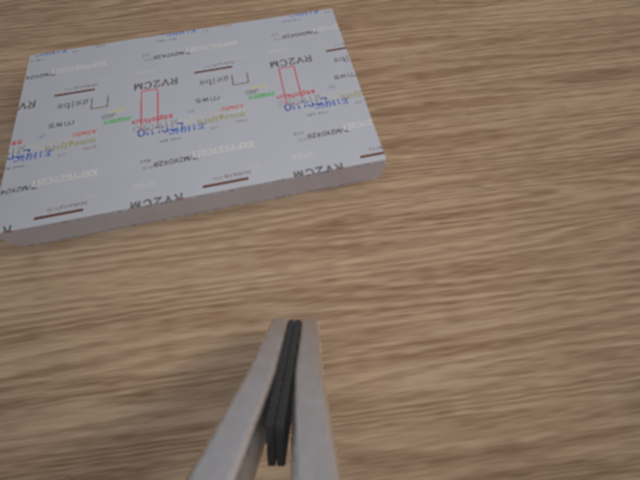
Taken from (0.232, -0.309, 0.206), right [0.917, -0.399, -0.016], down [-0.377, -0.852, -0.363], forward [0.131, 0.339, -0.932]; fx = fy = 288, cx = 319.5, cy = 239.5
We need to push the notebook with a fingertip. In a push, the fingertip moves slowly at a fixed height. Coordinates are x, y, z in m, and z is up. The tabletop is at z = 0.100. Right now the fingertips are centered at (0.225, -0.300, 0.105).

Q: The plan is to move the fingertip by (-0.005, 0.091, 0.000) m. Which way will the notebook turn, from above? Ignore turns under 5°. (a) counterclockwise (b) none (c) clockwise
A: b
